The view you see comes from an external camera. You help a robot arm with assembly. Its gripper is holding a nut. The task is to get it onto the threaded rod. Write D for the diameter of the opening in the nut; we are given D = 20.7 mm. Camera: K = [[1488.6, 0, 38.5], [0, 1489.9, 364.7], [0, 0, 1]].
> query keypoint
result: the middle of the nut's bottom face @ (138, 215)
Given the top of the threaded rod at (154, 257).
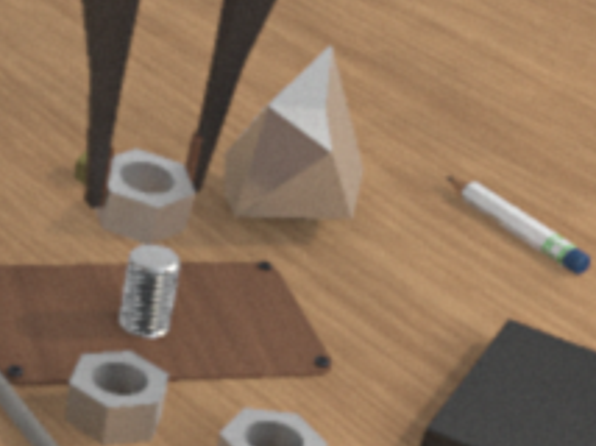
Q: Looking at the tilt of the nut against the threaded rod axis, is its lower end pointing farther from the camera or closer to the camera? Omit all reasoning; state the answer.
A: Farther

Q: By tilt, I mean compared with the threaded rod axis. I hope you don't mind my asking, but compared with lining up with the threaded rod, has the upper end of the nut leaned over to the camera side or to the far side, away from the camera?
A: Camera side

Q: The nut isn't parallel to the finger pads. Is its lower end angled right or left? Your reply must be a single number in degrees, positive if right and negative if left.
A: 0

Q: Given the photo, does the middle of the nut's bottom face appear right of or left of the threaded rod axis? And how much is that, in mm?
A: Left, 8.7 mm

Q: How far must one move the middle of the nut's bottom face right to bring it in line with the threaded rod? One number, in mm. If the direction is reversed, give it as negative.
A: 8.7

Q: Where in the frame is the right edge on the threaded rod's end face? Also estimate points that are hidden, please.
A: (178, 260)

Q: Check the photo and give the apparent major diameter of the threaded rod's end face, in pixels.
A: 47 px

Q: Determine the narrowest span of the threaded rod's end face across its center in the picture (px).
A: 23 px

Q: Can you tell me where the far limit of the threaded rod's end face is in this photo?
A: (156, 245)

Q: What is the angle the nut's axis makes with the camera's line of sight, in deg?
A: 56°

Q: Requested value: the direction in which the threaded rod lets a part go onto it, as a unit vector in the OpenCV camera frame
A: [-0.09, 0.82, 0.56]

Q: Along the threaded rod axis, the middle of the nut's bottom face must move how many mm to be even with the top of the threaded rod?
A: 19.0 mm

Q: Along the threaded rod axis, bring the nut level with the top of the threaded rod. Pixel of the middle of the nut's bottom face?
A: (131, 258)
